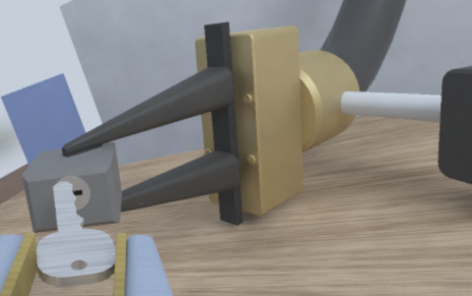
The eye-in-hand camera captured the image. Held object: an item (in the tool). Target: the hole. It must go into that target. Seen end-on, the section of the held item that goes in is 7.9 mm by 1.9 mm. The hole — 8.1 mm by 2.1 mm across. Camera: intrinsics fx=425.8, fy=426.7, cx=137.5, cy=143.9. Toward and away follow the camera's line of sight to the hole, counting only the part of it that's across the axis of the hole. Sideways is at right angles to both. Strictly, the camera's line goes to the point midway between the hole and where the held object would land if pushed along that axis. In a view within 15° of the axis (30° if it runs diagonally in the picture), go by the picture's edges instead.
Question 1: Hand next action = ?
Swing the item's rear end 15° to the left, pivoting on its tip. Turn it 8° anticlockwise, as seen from its rear end. Shift the item 3.9 mm to the right and 5.8 mm away from the viewer. Then slide it straight in.
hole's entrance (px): (71, 193)
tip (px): (64, 183)
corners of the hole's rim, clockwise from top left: (60, 192), (82, 189), (83, 194), (61, 197)
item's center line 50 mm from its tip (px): (79, 274)
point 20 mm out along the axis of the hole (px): (63, 215)
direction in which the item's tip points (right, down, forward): [-0.23, -0.35, 0.91]
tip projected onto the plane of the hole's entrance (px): (67, 176)
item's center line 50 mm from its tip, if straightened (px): (30, 255)
